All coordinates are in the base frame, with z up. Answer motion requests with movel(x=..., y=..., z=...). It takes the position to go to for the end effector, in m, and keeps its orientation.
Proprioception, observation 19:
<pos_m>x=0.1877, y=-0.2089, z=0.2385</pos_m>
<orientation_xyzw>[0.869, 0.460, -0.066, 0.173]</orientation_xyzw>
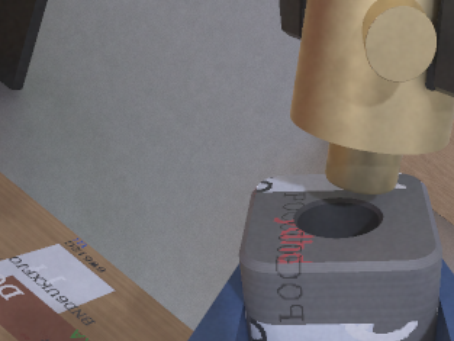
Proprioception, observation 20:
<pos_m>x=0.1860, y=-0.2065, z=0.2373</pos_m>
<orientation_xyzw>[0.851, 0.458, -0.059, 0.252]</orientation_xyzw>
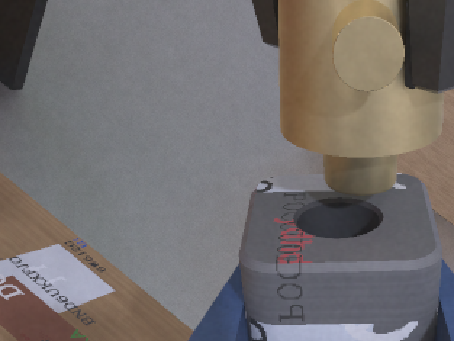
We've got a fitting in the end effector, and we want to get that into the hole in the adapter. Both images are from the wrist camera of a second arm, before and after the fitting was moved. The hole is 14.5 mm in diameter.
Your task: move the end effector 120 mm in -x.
movel(x=0.0660, y=-0.2065, z=0.2373)

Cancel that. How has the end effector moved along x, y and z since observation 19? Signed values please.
x=-0.0017, y=0.0024, z=-0.0012
